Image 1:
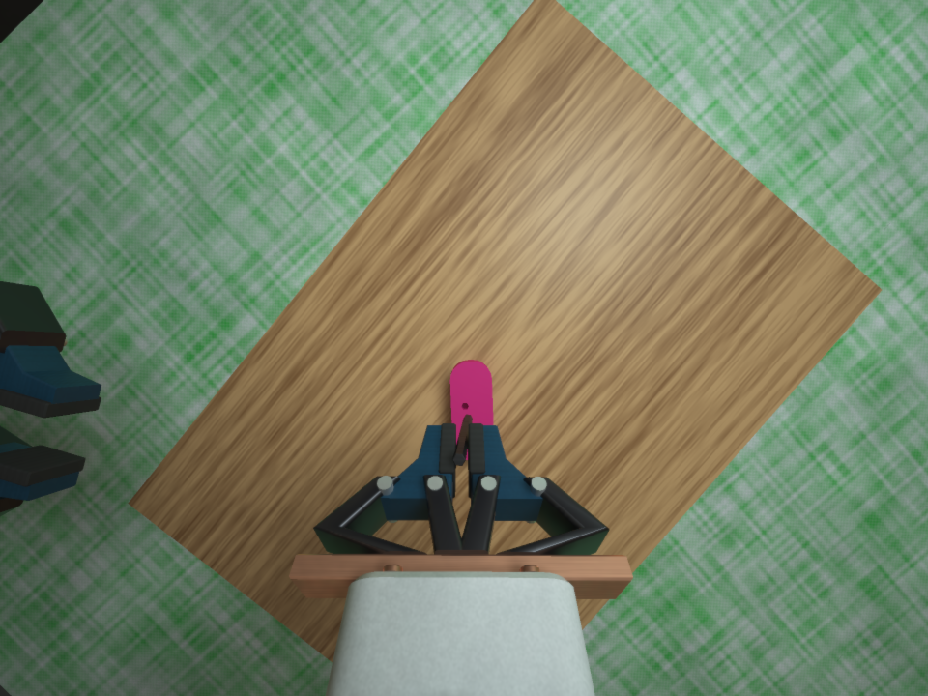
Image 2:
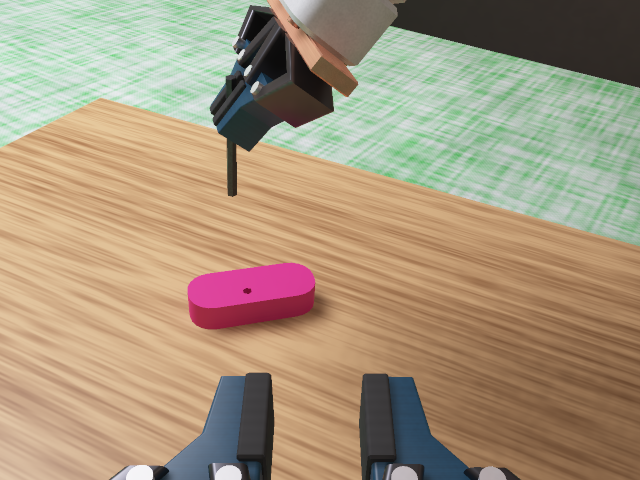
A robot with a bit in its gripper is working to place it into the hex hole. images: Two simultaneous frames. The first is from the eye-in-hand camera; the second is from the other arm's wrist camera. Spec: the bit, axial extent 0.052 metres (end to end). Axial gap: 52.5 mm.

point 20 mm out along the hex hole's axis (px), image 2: [246, 256]
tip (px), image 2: [232, 194]
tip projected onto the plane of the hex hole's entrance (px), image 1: [466, 396]
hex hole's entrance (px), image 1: [465, 406]
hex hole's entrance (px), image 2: [247, 290]

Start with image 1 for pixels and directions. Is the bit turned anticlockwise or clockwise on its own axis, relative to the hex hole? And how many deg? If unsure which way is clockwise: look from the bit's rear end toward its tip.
Hard to tell from this view: probably between 26.0 deg clockwise and 8.0 deg anticlockwise. A closer look or another angle would help.
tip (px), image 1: [468, 418]
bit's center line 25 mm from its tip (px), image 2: [231, 142]
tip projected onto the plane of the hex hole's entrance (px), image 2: [234, 291]
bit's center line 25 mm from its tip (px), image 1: [464, 434]
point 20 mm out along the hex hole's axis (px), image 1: [465, 414]
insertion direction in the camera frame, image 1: [0.00, -0.05, 1.00]

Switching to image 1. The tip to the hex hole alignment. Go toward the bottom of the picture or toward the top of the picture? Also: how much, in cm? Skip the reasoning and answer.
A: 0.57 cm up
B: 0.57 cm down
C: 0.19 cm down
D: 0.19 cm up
B

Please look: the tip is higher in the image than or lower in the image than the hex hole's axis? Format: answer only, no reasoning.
higher

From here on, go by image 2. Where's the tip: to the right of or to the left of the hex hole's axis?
left

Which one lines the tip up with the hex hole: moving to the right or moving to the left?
right

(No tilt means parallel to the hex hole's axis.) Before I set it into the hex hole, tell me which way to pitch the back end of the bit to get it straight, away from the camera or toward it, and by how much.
Away from the camera by 3.9°

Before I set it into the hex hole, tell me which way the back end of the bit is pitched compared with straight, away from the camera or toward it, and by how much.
Toward the camera by 3.9°
